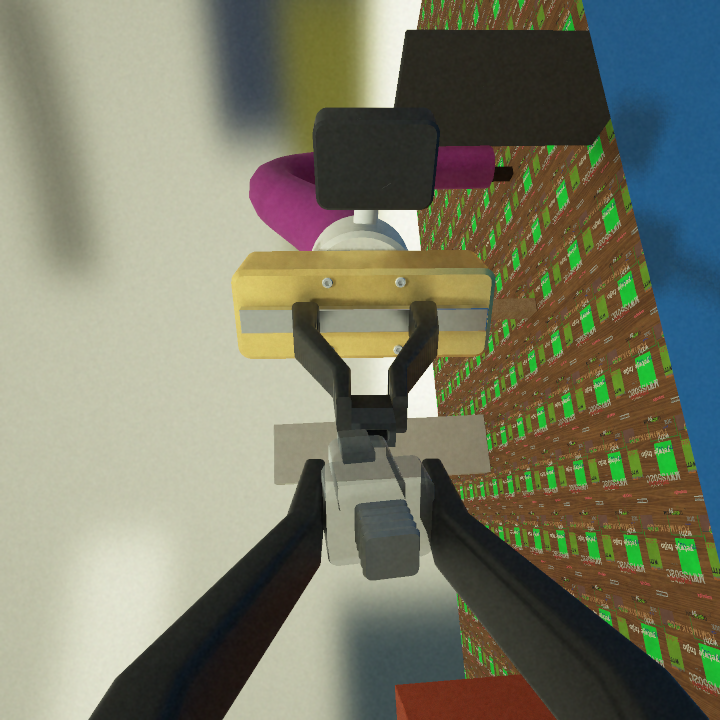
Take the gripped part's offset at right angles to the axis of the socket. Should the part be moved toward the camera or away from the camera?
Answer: away from the camera

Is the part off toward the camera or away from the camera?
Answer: toward the camera

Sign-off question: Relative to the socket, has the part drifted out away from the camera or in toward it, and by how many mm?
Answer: In toward the camera, 2.5 mm

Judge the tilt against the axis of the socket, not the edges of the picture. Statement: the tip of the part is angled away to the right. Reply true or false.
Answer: false

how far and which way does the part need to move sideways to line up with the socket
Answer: 6.4 mm right

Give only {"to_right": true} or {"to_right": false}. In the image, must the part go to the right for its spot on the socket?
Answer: {"to_right": true}

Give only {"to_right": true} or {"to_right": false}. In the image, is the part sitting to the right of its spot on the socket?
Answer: {"to_right": false}
